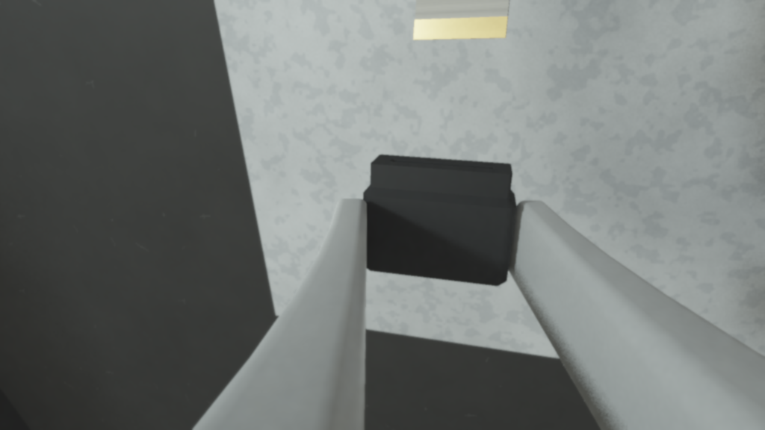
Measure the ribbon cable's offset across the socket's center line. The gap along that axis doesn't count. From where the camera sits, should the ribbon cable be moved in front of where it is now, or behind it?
in front
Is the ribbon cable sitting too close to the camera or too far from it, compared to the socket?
Too far
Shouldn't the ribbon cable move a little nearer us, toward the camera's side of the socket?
Yes
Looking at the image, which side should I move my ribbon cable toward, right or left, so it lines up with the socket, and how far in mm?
Left, 1.6 mm
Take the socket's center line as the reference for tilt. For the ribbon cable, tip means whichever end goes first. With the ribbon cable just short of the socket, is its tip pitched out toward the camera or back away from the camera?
Out toward the camera
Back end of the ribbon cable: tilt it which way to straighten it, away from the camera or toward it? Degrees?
Toward the camera, 9°
